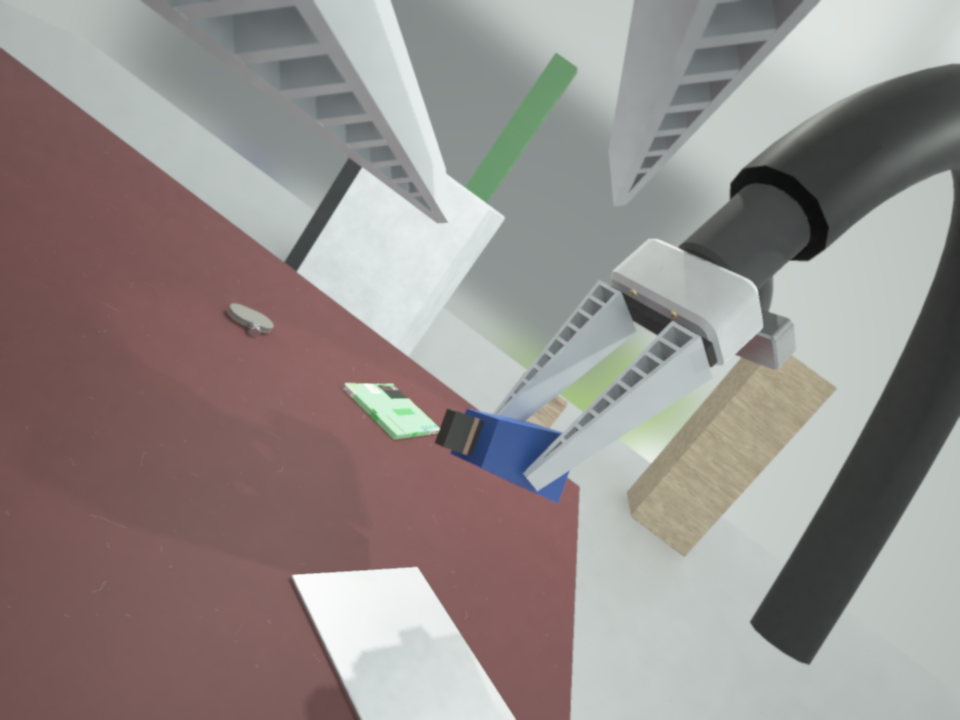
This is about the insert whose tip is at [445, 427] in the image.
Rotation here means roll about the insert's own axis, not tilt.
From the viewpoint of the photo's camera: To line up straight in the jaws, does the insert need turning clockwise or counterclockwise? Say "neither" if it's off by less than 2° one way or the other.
clockwise
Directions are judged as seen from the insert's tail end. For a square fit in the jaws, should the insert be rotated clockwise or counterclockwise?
counterclockwise
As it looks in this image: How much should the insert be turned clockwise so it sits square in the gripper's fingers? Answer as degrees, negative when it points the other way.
19
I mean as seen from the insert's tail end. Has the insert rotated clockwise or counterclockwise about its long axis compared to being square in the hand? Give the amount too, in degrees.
clockwise, 19°
